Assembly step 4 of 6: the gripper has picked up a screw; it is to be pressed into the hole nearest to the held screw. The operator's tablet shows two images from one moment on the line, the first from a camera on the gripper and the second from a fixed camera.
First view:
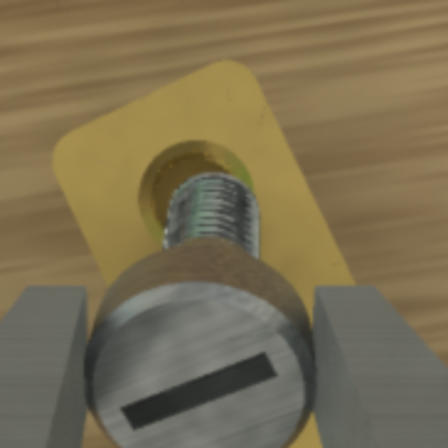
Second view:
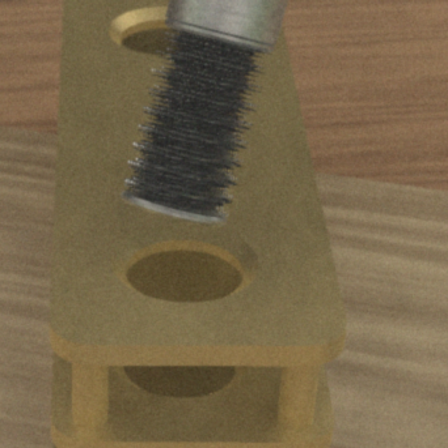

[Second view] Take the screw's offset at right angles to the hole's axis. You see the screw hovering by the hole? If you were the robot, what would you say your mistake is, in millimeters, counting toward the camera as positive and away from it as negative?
-3.6 mm
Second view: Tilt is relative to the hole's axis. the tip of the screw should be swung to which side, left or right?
right
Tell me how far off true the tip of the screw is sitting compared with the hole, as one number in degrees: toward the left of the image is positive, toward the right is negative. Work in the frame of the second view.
12°
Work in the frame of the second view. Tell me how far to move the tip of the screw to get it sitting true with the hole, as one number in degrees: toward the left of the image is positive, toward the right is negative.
-12°
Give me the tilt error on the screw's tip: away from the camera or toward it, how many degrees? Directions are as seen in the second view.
Toward the camera, 24°
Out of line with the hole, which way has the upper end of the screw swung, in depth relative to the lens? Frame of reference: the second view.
Away from the lens
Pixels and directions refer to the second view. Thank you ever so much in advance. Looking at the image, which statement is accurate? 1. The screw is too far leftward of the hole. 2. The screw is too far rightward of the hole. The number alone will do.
1
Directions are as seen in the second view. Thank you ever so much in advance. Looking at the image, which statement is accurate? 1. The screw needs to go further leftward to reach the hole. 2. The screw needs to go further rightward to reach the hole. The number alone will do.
2
